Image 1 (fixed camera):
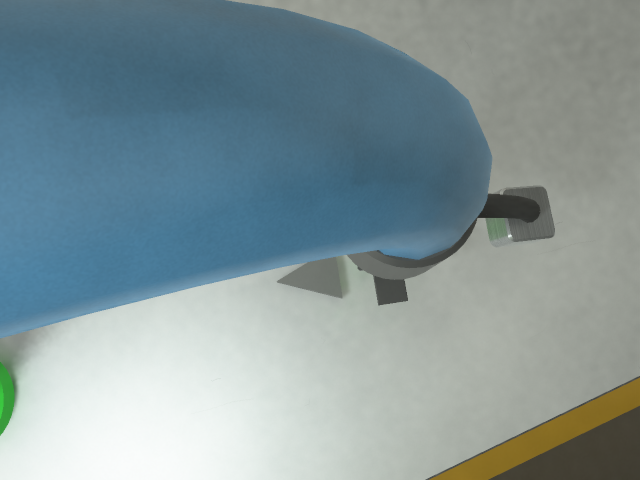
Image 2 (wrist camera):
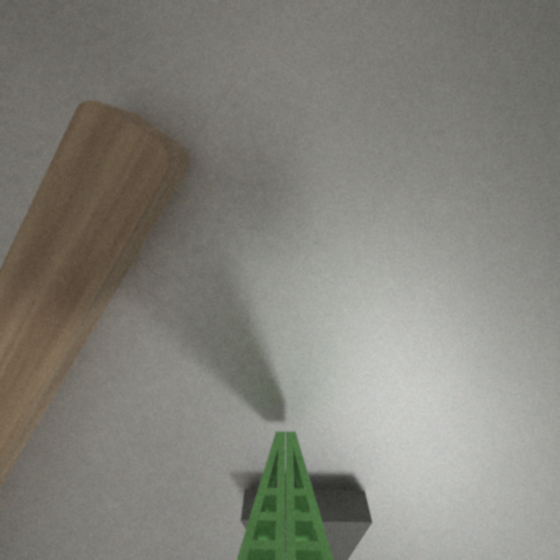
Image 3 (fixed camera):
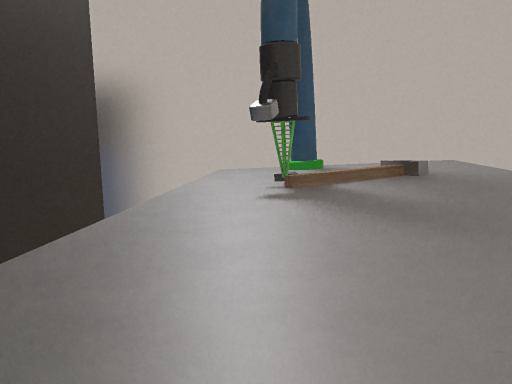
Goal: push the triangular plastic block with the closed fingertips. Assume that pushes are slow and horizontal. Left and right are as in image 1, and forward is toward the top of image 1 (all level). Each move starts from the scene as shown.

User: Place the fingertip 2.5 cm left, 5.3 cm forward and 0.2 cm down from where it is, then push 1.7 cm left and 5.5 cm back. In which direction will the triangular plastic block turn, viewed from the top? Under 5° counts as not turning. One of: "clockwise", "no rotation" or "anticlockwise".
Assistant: clockwise

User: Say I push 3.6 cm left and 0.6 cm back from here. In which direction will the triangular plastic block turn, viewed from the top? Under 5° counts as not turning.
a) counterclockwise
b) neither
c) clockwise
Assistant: a

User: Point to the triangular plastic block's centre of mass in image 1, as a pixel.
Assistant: [317, 275]

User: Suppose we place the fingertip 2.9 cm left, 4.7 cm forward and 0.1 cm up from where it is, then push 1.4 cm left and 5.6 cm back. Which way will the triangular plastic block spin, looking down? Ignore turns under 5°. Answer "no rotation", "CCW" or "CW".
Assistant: CW

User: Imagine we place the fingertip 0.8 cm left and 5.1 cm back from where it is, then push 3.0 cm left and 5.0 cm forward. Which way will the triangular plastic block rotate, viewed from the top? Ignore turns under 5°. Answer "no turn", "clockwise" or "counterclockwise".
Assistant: counterclockwise

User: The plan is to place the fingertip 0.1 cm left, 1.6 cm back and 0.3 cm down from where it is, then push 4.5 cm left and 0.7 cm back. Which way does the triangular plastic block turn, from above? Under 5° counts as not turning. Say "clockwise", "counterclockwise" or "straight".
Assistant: clockwise
